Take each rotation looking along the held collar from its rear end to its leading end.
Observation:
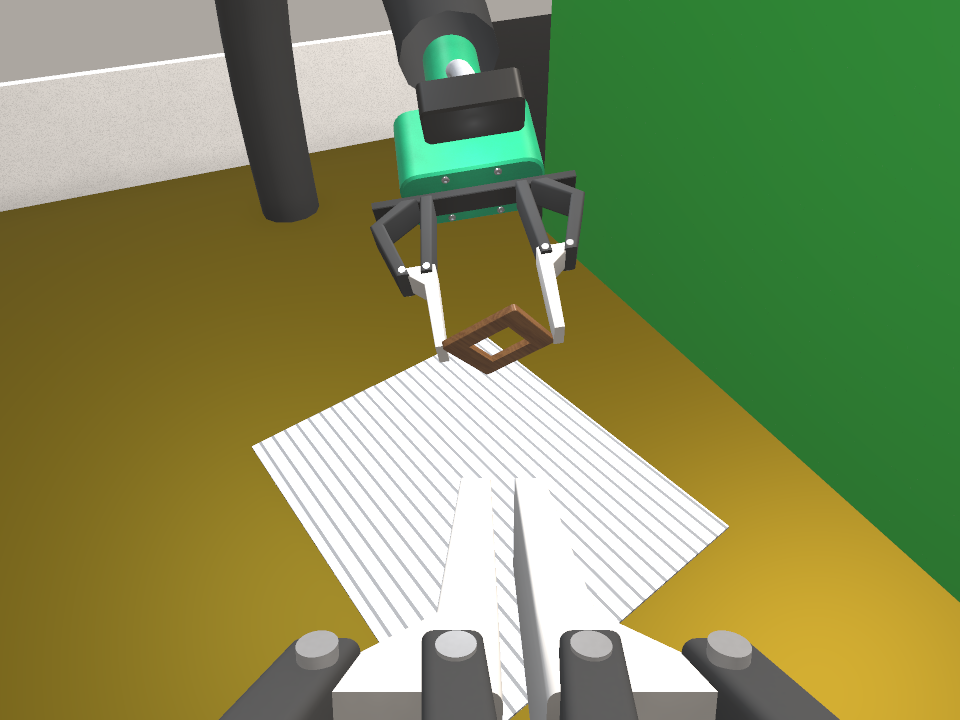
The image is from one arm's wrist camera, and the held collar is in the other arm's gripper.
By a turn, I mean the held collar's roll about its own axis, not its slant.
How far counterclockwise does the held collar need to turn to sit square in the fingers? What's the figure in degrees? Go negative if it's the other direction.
+28
